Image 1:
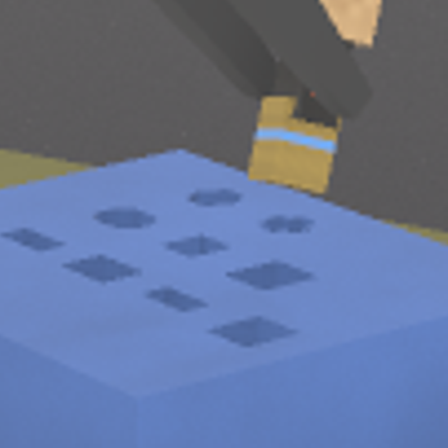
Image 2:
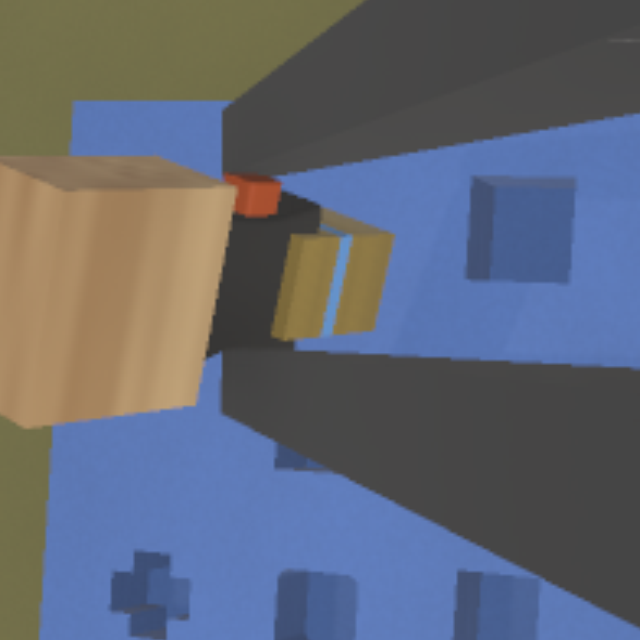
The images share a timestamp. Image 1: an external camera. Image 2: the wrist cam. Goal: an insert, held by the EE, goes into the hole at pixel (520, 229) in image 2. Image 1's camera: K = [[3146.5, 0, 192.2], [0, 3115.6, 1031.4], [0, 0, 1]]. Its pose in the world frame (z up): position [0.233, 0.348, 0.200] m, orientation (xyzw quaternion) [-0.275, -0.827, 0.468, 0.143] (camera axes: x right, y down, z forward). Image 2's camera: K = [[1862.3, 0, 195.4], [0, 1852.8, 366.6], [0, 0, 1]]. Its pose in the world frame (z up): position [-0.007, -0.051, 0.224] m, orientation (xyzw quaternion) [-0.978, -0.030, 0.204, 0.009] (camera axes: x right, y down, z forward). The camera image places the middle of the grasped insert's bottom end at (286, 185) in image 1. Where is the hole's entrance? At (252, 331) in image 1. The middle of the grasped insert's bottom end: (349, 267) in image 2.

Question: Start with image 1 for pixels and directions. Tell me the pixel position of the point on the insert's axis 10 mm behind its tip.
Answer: (299, 121)
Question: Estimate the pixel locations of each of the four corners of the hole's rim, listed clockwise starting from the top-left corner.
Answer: (204, 330), (259, 316), (301, 333), (246, 347)
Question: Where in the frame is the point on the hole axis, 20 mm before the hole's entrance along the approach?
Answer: (251, 205)
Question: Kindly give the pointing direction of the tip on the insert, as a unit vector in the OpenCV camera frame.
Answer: [-0.20, 0.96, 0.21]
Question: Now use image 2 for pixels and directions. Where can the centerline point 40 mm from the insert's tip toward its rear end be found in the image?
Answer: (17, 291)
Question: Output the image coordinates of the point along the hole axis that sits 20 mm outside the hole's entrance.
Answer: (467, 207)
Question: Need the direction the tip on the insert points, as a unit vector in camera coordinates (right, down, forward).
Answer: [0.71, -0.08, 0.70]
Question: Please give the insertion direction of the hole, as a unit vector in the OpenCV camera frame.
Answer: [0.40, 0.03, 0.92]
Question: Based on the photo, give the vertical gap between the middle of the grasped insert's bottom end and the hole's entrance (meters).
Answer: 0.0197 m
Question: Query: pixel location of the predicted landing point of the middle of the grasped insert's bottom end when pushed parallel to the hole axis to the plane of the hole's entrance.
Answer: (410, 282)
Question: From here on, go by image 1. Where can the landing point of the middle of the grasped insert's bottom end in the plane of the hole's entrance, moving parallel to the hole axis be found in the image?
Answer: (286, 308)
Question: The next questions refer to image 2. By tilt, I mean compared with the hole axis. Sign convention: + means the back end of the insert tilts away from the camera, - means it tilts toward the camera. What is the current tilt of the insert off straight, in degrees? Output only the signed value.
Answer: +19.2
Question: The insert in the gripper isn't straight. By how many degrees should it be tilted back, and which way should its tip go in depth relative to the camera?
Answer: 19.2°, tip away from the camera
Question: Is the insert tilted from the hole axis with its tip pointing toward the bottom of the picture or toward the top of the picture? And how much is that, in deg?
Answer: up, 12.9°
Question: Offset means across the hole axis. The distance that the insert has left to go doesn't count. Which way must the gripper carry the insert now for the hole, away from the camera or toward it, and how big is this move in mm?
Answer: Toward the camera, 9.2 mm.
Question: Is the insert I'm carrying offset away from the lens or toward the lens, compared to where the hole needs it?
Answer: It's offset away from the lens.
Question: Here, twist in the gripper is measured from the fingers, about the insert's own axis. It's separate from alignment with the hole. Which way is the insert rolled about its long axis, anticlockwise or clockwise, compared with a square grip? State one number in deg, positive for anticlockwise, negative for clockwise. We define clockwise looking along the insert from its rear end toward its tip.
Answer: -18.2
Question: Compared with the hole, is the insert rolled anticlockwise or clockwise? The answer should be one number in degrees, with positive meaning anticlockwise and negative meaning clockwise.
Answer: -15.8
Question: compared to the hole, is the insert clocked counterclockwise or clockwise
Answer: clockwise
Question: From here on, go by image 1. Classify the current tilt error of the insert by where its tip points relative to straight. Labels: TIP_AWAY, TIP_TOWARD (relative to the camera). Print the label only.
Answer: TIP_TOWARD
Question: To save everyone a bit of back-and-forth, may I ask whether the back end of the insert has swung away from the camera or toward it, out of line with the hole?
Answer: Away
